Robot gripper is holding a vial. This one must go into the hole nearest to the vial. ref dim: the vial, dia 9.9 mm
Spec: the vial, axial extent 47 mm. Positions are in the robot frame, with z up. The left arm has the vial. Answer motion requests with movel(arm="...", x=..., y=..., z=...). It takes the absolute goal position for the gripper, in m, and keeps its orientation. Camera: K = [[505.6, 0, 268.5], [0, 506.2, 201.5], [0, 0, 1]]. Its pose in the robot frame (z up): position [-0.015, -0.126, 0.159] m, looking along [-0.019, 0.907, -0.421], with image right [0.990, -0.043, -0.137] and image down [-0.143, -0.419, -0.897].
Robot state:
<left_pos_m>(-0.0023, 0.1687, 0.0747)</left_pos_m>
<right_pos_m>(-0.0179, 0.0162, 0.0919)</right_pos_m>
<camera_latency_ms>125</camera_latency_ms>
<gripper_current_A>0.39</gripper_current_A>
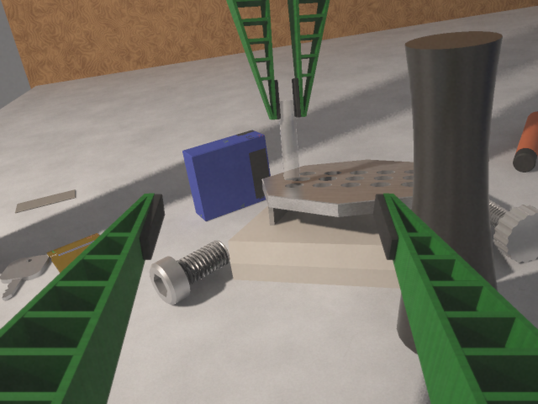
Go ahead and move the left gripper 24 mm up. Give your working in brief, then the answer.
Now at (-0.0023, 0.1687, 0.0747)
Move by (0.0000, 0.0000, 0.0240)
x: -0.0023 + 0.0000 = -0.0023
y: 0.1687 + 0.0000 = 0.1687
z: 0.0747 + 0.0240 = 0.0987
Answer: movel(arm="left", x=-0.0023, y=0.1687, z=0.0987)
